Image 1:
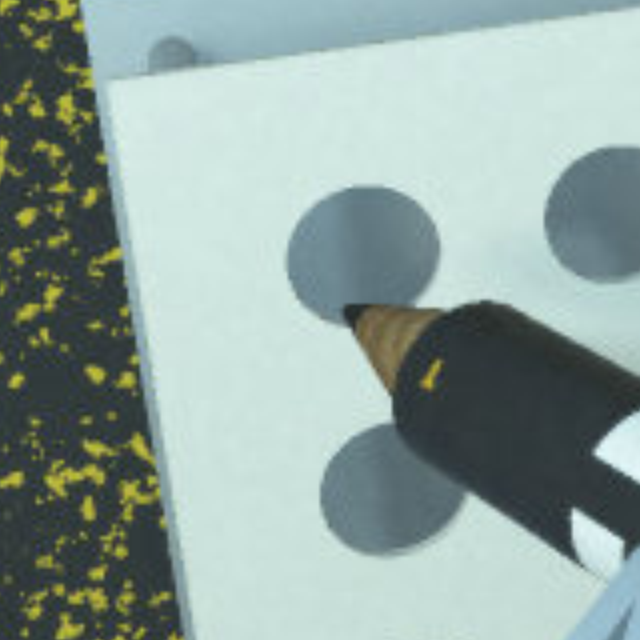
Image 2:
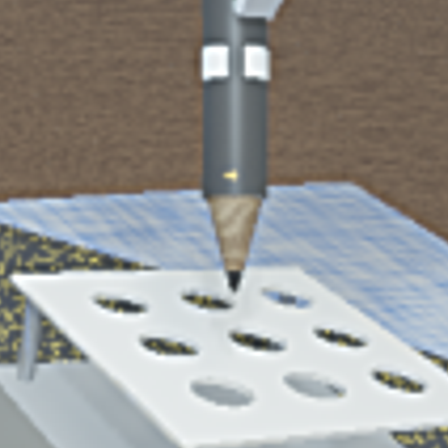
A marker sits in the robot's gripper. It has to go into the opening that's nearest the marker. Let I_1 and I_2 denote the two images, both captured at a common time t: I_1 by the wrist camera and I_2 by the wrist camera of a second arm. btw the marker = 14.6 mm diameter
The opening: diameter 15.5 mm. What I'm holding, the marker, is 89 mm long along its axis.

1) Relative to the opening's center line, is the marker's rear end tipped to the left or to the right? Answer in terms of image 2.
left
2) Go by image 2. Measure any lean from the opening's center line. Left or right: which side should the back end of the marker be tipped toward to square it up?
Right
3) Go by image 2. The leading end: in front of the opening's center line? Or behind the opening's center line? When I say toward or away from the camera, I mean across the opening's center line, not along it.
in front
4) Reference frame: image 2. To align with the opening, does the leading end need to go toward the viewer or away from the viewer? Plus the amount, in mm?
away, 4.9 mm
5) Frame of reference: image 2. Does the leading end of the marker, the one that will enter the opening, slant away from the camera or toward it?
toward
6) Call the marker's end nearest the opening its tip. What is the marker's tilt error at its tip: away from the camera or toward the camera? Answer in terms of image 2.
The tip is off by 21° toward the camera.
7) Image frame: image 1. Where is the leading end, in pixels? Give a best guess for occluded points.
[349, 310]
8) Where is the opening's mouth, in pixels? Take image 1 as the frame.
[364, 257]
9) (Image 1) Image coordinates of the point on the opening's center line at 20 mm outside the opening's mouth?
[381, 326]
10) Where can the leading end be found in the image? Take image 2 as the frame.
[234, 293]
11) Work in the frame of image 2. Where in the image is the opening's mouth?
[222, 391]
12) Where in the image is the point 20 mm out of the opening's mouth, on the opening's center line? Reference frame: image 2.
[239, 312]
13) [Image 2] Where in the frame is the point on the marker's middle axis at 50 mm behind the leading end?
[234, 69]
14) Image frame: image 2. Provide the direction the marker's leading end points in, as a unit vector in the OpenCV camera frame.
[-0.01, 1.00, 0.06]
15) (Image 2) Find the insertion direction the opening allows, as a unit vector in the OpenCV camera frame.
[-0.14, 0.89, 0.44]
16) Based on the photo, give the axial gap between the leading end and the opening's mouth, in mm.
25.8 mm
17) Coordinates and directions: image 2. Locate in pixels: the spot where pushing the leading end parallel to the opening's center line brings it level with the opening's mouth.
[212, 398]
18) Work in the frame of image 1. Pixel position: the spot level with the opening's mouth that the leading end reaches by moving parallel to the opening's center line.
[330, 222]
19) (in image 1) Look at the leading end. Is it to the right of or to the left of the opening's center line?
left
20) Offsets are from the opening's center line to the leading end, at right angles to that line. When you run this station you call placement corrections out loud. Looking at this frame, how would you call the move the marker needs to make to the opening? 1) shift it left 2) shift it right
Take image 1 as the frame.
2
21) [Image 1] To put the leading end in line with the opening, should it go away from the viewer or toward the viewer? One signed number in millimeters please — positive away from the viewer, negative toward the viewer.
4.6
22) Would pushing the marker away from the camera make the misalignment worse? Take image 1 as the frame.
No
